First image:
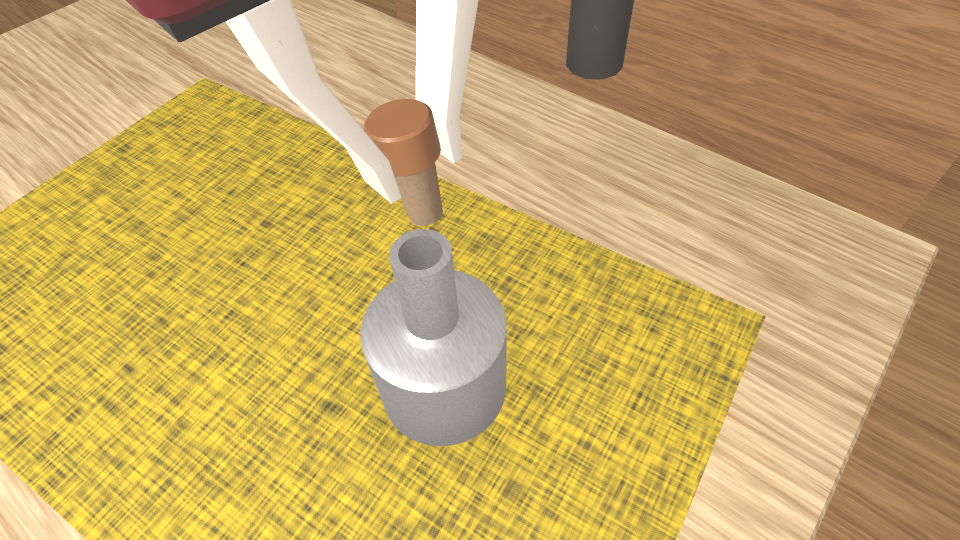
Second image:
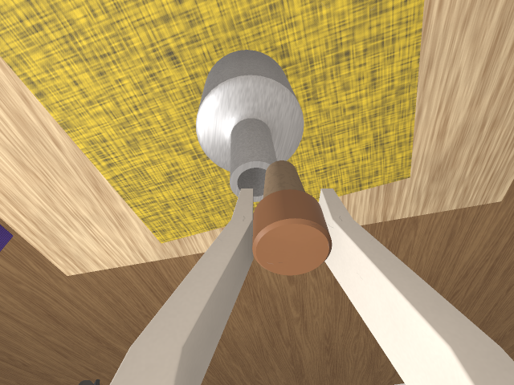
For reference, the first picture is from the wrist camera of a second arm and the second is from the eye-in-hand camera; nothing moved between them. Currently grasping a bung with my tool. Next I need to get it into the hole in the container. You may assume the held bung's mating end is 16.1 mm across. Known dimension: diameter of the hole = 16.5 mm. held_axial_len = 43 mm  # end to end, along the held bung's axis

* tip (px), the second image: [281, 174]
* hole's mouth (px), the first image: [420, 252]
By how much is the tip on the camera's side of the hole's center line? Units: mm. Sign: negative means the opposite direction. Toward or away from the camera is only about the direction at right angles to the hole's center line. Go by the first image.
-13
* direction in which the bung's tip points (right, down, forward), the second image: [0.00, -0.56, 0.83]
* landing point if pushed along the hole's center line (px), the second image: [279, 165]
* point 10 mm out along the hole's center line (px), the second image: [256, 197]
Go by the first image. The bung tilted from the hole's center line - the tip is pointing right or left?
right
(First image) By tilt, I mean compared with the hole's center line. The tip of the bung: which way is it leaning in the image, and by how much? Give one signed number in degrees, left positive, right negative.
-6°
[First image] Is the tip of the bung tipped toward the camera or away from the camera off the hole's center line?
toward
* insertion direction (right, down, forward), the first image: [0.03, 0.62, 0.79]
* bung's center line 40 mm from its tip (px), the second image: [291, 243]
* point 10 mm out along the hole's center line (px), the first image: [417, 234]
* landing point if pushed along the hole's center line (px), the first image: [427, 225]
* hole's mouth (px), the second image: [255, 182]
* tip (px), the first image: [425, 213]
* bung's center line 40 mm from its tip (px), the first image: [399, 125]
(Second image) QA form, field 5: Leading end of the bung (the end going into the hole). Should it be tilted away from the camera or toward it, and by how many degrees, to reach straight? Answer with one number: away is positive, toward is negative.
-6°
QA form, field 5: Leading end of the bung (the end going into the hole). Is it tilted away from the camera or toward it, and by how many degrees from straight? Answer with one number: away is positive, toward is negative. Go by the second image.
6°
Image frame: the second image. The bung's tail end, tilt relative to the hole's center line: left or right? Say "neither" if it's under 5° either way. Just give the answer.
neither
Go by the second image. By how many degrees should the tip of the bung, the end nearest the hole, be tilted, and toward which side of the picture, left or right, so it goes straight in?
3° to the left
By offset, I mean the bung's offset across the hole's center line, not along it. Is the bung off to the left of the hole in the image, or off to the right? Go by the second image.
It's off to the right.
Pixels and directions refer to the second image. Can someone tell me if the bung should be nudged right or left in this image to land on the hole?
It should be nudged left.
